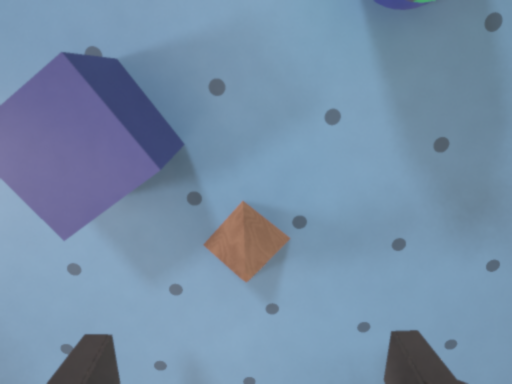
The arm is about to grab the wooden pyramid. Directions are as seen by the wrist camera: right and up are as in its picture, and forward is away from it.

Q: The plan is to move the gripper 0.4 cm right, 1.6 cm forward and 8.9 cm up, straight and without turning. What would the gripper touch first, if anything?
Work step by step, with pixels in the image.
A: Path of the gripper's tip: (252, 357) to (263, 110)
Height above the table: 5.4 cm to 1.0 cm
After 3.9 cm, a finger hits the cube at (82, 227).
Answer: The cube
